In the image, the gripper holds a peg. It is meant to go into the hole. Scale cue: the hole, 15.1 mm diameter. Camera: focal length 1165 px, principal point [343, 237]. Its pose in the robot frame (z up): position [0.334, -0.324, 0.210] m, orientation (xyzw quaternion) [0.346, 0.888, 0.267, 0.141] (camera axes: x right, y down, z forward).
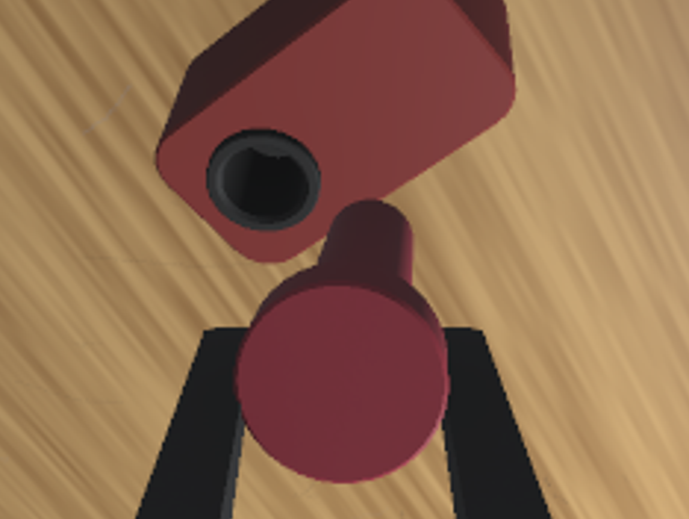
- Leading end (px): [370, 241]
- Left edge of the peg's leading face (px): [328, 234]
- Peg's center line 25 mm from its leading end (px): [362, 280]
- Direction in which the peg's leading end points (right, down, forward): [0.07, -0.23, 0.97]
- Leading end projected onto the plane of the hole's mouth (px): [374, 200]

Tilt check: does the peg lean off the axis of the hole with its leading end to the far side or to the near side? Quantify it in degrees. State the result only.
21 degrees to the far side

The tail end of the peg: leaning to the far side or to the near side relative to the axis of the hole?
Near side

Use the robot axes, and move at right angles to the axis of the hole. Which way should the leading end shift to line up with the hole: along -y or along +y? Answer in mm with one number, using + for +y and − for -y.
-15.7

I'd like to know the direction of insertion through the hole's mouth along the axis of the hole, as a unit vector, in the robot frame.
[0.00, 0.00, -1.00]

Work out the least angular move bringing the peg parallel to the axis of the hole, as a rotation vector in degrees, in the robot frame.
[-16, 14, 0]

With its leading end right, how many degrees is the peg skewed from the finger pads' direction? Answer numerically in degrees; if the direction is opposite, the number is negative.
4

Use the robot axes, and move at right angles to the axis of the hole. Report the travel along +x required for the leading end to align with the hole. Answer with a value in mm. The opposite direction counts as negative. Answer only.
12.9

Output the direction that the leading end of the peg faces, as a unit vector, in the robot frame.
[0.24, 0.27, -0.93]

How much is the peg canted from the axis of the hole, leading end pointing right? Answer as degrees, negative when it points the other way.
4
